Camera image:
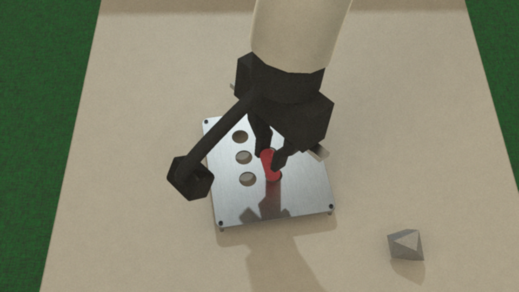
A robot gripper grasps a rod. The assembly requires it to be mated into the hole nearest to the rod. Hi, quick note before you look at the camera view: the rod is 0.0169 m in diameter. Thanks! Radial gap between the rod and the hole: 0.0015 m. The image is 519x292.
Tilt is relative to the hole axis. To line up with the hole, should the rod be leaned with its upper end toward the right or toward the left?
Its upper end should be leaned toward the right.
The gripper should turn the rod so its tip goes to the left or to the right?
So the tip goes to the left.
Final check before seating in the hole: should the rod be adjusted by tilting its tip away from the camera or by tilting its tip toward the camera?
It should be adjusted by tilting its tip 8° toward the camera.
